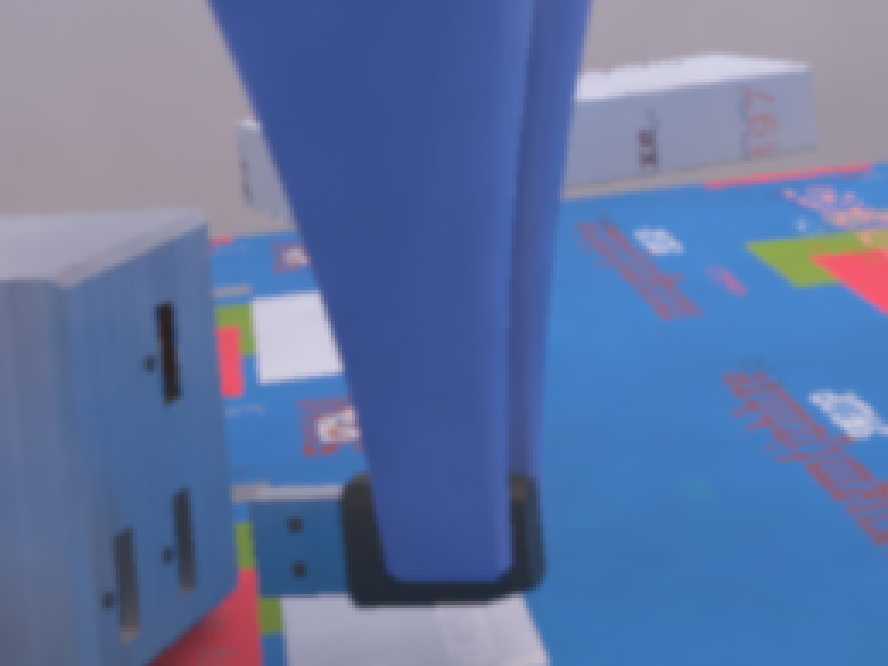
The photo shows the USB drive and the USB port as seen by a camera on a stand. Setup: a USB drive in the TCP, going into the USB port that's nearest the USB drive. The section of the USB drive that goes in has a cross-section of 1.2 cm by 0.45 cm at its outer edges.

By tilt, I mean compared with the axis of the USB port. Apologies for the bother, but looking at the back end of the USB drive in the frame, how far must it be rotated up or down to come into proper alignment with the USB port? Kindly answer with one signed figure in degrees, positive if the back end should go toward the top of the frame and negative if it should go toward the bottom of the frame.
-1.6°
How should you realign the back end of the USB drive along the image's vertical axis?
Tilt it down
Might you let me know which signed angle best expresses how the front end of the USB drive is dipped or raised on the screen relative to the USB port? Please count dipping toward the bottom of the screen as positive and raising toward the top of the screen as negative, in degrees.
+1.6°
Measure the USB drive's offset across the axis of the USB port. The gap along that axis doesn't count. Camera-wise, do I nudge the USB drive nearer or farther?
farther
